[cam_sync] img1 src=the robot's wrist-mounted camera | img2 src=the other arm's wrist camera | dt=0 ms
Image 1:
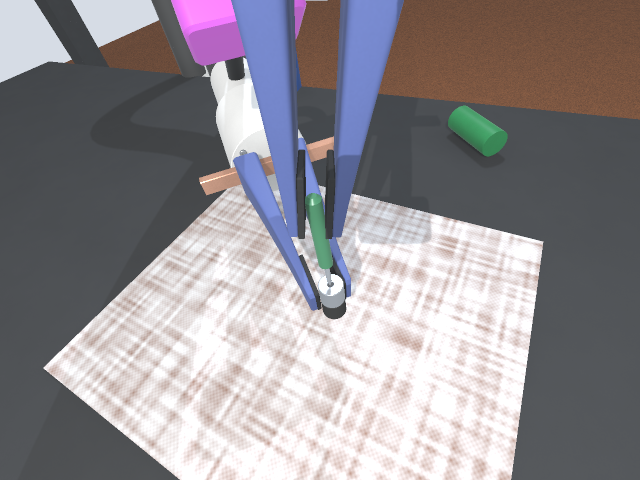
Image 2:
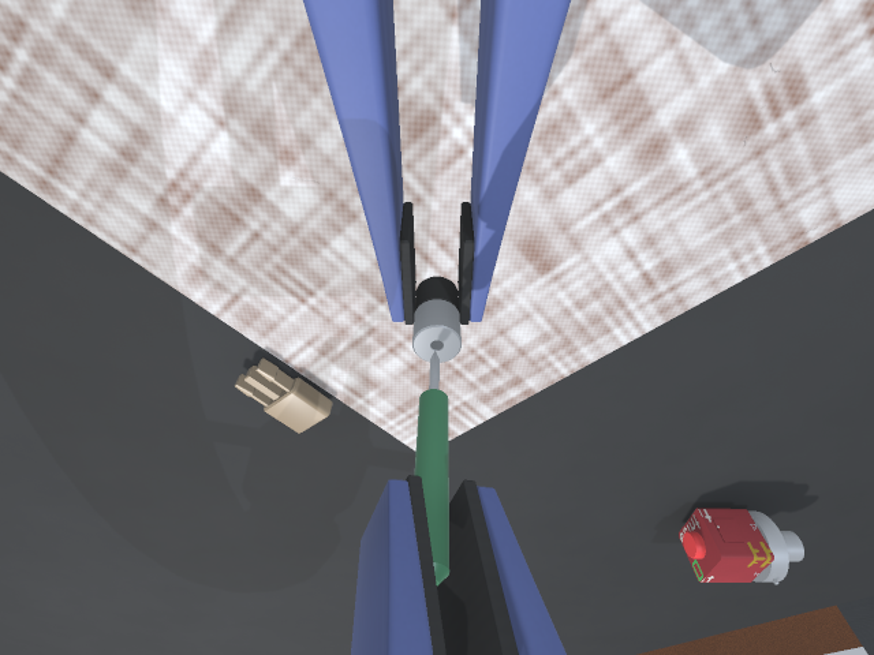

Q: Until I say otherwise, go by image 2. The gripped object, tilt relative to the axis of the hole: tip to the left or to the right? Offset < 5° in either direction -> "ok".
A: ok
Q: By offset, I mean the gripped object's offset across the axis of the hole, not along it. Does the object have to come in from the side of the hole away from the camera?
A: Yes
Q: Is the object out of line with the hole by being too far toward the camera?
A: No
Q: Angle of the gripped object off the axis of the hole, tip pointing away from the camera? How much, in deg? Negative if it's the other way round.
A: 1
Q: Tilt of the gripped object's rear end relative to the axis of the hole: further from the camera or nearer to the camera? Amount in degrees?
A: Nearer, 1°
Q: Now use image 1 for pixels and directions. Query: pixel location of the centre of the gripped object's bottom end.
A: [330, 285]
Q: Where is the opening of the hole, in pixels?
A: [330, 284]
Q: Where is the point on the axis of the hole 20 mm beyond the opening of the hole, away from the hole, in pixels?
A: [326, 258]
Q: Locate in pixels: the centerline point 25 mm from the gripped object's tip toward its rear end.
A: [323, 251]
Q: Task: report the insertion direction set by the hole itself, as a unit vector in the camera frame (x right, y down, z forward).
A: [0.12, 0.66, 0.74]
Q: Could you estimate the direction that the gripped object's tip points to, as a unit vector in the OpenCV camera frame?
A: [0.14, 0.67, 0.73]
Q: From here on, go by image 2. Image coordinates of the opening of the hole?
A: [437, 345]
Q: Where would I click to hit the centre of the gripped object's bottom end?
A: [435, 351]
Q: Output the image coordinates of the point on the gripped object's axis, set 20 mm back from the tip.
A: [433, 410]
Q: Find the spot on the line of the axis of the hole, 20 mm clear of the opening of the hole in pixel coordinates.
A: [437, 405]
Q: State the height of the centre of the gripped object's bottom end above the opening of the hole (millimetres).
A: 1.1 mm
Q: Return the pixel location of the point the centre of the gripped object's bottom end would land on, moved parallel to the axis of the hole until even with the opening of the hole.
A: [435, 348]
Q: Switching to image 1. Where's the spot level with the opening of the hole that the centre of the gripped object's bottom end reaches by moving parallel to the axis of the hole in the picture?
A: [330, 286]
